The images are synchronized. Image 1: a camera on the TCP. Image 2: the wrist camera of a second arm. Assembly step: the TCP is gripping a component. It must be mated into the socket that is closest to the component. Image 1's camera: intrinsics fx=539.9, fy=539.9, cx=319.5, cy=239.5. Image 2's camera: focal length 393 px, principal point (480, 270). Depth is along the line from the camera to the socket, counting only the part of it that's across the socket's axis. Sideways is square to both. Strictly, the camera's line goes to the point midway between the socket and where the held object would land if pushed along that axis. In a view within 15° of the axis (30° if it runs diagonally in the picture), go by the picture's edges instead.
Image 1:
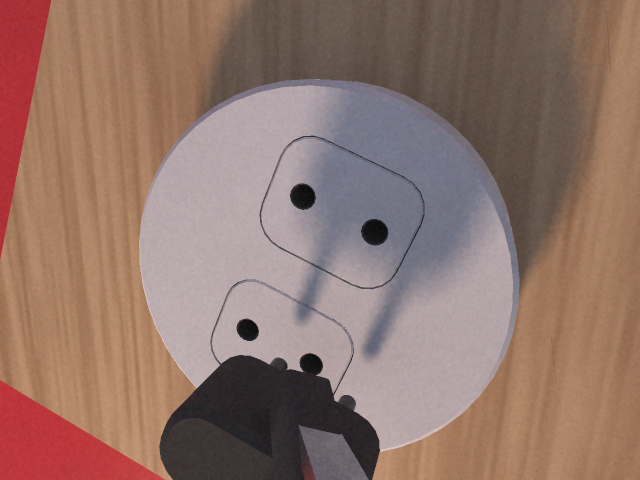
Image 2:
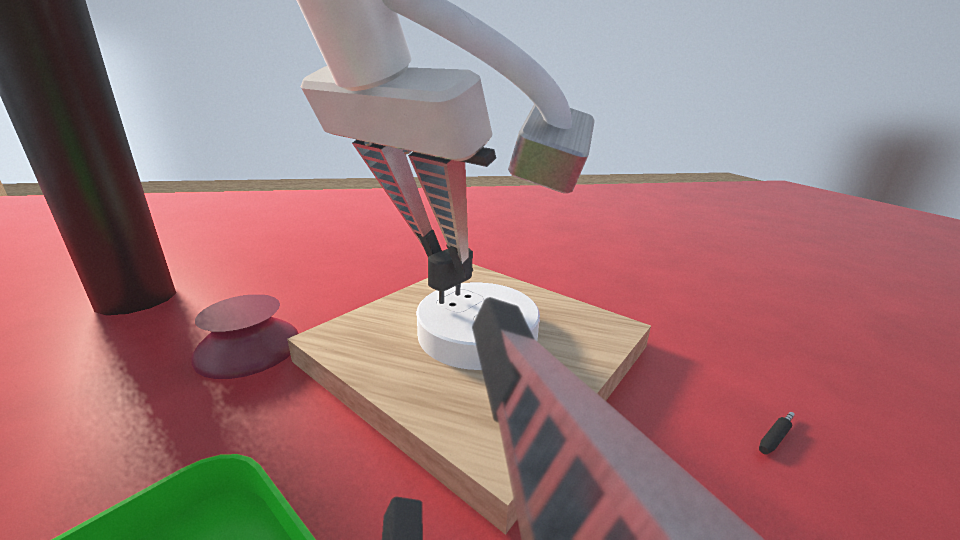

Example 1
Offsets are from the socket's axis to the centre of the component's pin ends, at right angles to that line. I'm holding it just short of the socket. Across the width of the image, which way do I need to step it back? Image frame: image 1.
To the left.
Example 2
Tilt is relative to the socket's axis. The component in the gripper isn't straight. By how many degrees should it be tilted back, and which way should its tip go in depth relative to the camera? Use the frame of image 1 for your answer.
2.4°, tip toward the camera
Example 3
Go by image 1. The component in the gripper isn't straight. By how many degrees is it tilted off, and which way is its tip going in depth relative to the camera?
2.4°, tip away from the camera
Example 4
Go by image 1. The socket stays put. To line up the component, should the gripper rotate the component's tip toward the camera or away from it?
Rotate the tip 2.4° toward the camera.
